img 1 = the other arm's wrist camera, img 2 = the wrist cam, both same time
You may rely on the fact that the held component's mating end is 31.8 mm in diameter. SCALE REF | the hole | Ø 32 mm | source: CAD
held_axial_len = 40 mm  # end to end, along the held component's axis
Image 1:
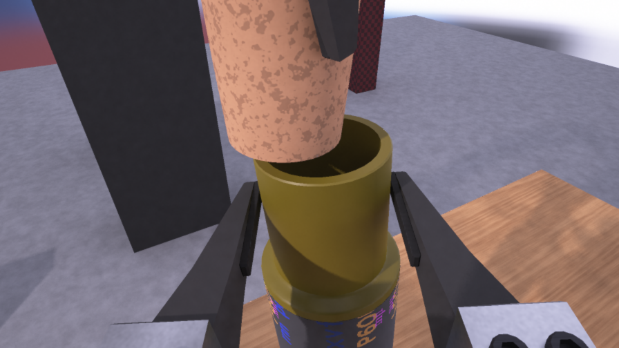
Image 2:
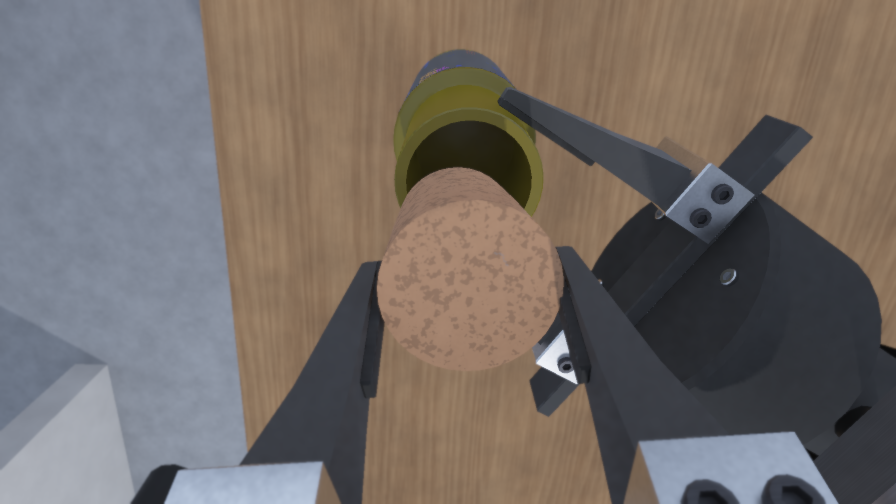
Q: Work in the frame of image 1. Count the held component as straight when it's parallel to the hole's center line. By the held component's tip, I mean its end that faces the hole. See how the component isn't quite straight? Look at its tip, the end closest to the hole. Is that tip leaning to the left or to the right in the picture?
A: Left
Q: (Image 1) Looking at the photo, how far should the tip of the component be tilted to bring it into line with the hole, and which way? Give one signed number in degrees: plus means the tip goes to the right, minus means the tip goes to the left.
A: 6°
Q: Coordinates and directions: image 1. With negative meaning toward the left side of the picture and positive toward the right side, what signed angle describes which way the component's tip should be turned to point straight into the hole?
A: +6°
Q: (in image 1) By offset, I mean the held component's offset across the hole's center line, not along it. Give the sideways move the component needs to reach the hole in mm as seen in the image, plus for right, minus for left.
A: +9.4 mm
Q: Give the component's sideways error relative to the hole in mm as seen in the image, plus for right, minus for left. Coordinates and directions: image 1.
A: -9.4 mm
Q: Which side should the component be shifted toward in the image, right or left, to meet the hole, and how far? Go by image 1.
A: Right, 9.4 mm
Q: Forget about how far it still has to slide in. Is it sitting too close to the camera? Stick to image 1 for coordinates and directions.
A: Yes
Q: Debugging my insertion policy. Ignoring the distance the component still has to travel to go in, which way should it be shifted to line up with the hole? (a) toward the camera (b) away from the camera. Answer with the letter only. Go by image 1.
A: b
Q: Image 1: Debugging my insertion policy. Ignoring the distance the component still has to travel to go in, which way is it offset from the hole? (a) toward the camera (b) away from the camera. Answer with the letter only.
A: a
